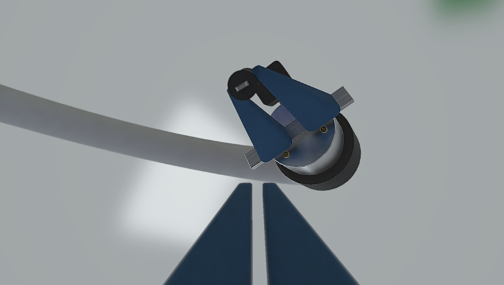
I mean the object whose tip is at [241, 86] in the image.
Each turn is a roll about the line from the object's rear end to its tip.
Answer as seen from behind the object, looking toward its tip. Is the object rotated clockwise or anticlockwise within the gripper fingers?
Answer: Anticlockwise

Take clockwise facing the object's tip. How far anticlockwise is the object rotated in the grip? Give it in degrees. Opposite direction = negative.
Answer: -7
